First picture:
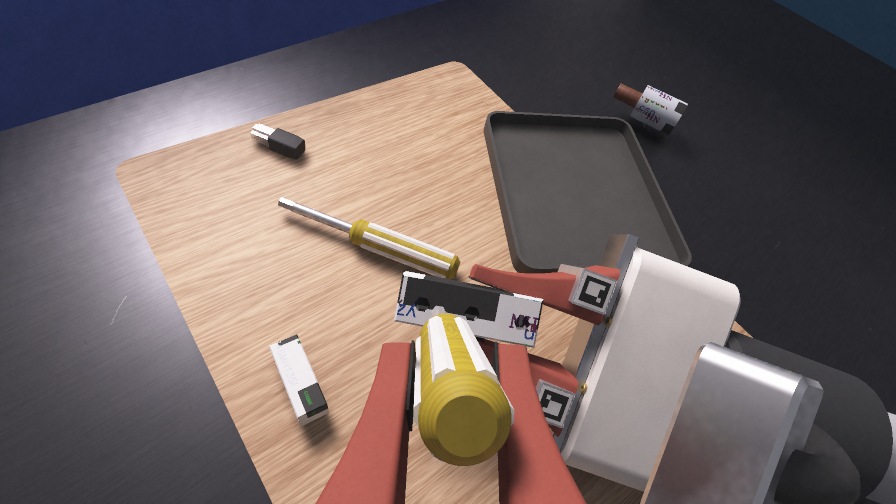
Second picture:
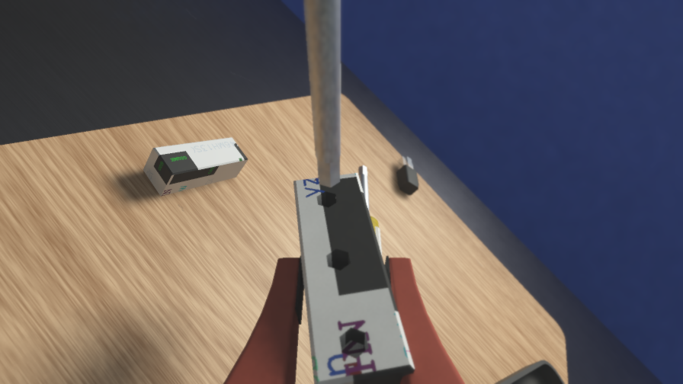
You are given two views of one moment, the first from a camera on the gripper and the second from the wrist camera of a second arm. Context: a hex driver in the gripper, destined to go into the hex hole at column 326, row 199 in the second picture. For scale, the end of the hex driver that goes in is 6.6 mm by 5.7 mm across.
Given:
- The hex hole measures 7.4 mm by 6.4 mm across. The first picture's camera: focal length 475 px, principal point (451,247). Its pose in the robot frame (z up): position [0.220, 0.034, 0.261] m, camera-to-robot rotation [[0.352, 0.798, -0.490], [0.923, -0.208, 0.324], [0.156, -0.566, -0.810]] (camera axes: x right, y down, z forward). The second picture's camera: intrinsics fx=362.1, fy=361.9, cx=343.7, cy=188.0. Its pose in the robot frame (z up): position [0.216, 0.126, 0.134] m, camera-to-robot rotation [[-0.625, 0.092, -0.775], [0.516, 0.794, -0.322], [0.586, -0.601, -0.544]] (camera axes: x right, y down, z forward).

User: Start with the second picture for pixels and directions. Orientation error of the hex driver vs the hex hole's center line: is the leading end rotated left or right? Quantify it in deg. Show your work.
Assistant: Leading end at (329,179)
30 mm back along its center line: (325,87)
If it were straight, that would be at (323,81)
The difference has a component of 1.5 px right
At about 4.58 px/mm, that's 1.5 / 4.58 = 0.3 mm
Its tail end leans asin(0.3 / 30) = 1° that way, so its leading end points left
Final answer: 1 degree left

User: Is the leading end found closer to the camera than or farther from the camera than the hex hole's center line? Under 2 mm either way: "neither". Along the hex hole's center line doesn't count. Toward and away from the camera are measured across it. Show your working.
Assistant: Leading end at (329,179), hex hole at (326,199)
Gap along the axis ≈ 16.8 mm
Pushed straight in, it lands at (331,218)
Its miss has a component of 19.3 px closer to the camera
Scale that way ≈ 2.33 px/mm
Offset = 19.3 / 2.33 = 8.3 mm
Final answer: Closer

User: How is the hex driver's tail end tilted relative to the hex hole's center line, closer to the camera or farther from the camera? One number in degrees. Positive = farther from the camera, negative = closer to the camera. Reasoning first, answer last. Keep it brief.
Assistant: Leading end at (329,179)
30 mm back along its center line: (325,87)
If it were straight, that would be at (323,81)
The difference has a component of 5.3 px closer to the camera
At about 2.32 px/mm, that's 5.3 / 2.32 = 2.3 mm
Its tail end leans asin(2.3 / 30) = 4° that way, so its leading end points farther from the camera
Final answer: -4

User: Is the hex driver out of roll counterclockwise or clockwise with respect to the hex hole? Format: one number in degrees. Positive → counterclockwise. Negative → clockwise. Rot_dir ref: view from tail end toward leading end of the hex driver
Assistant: 0
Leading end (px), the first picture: (438,312)
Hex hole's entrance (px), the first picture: (422,304)
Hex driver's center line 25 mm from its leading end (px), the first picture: (441,322)
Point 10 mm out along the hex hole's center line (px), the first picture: (420,307)
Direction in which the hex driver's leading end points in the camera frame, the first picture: [-0.07, -0.02, 1.00]
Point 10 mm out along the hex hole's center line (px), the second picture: (325,177)
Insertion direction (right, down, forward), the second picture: [0.01, 0.70, 0.71]
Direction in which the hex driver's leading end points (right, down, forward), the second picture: [-0.01, 0.65, 0.76]
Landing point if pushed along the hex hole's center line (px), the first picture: (439,307)
